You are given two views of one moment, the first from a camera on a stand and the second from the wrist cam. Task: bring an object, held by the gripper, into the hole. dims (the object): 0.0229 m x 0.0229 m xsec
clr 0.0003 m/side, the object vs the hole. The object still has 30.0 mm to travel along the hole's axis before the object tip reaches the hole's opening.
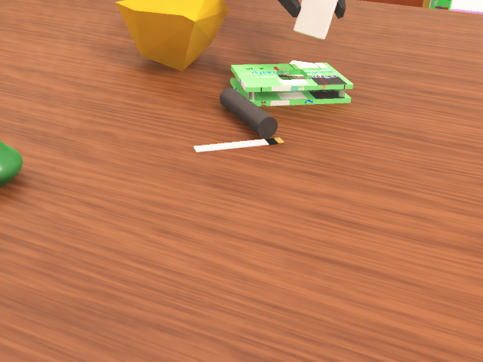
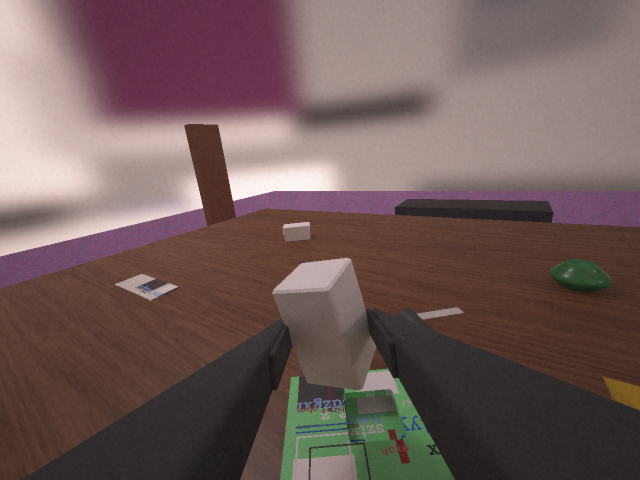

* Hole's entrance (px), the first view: (292, 74)
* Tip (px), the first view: (310, 33)
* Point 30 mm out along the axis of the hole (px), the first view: (296, 33)
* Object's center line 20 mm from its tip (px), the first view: (318, 5)
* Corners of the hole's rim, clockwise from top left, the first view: (273, 70), (302, 69), (312, 79), (281, 80)
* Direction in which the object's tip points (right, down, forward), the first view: [-0.25, 0.85, 0.46]
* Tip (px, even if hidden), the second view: (343, 364)
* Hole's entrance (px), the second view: (372, 413)
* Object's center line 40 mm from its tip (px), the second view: (313, 275)
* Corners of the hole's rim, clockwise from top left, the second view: (343, 393), (391, 388), (408, 438), (348, 443)
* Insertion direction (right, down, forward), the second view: [0.09, 0.95, 0.31]
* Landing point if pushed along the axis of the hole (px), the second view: (347, 420)
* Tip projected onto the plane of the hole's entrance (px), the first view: (305, 73)
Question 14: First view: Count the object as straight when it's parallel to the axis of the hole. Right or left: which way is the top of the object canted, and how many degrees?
Right, 11.7 degrees
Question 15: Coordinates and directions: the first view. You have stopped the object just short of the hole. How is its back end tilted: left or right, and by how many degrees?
Right, 11.7°
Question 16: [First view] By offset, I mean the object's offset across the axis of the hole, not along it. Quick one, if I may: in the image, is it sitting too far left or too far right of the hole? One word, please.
right
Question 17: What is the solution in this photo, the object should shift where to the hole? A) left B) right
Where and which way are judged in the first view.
A
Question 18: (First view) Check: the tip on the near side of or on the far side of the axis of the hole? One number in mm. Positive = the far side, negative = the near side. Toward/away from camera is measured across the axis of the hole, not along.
5.6
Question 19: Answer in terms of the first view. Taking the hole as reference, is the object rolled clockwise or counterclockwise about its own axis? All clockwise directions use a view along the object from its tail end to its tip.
Clockwise
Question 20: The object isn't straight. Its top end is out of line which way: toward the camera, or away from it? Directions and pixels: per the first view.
away
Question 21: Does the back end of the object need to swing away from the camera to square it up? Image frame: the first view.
No
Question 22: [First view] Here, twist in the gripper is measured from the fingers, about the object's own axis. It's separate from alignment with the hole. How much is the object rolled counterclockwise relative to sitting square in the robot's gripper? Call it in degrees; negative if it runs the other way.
-26.0
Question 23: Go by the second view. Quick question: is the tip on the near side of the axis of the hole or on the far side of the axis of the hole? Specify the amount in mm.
Near side, 3.1 mm
